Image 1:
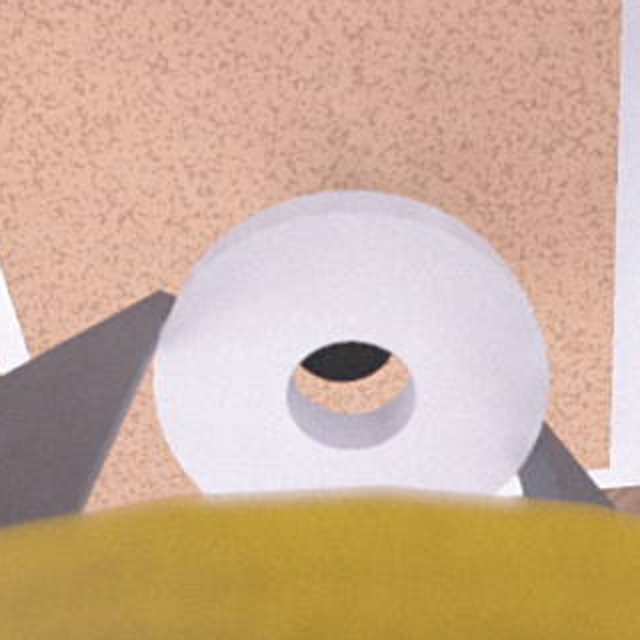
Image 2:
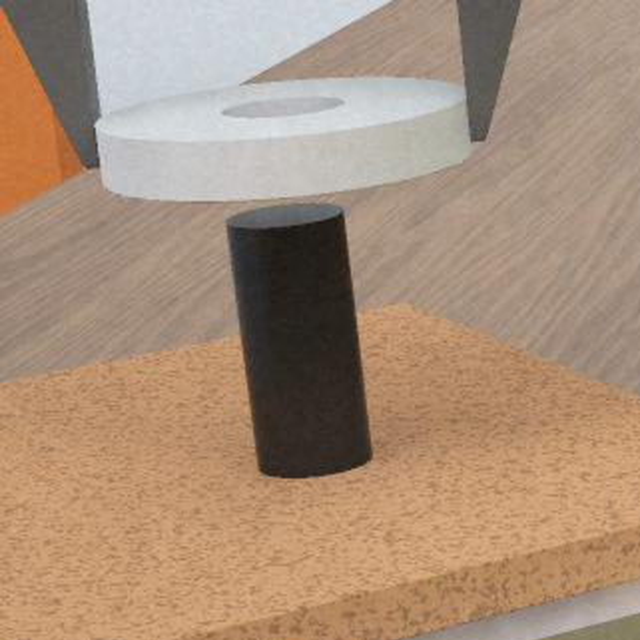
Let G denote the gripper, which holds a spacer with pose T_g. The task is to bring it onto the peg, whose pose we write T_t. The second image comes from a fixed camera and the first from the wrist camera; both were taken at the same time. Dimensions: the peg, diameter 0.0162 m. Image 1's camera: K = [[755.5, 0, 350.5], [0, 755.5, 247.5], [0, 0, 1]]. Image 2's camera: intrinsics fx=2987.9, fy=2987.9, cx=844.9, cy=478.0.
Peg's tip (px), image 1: [341, 335]
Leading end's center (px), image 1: [351, 363]
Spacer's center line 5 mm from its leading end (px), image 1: [351, 383]
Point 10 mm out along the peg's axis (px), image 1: [339, 373]
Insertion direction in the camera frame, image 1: [0.01, -0.40, 0.92]
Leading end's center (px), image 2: [289, 166]
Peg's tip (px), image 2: [284, 215]
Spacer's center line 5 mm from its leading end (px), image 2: [285, 130]
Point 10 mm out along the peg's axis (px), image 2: [275, 143]
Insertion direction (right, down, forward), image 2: [0.07, 0.95, 0.29]
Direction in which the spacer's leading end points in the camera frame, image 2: [0.06, 0.96, 0.28]
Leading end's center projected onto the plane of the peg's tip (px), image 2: [295, 214]
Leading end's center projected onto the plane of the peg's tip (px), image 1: [351, 338]

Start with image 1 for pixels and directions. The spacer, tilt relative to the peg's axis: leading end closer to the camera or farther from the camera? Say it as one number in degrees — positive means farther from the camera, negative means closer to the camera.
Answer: 0

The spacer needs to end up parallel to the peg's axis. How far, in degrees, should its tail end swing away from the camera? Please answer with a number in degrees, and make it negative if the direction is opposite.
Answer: 0

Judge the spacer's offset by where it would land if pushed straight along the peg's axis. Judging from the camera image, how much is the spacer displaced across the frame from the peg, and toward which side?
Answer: 1.5 mm toward the right

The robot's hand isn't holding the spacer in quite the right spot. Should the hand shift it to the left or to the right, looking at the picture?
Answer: It should shift it to the left.

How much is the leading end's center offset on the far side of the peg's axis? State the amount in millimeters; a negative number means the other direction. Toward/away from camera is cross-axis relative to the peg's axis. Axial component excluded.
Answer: 0.4

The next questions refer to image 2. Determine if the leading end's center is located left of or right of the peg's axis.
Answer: Right

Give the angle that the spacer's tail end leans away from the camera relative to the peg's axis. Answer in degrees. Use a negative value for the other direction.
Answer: 0
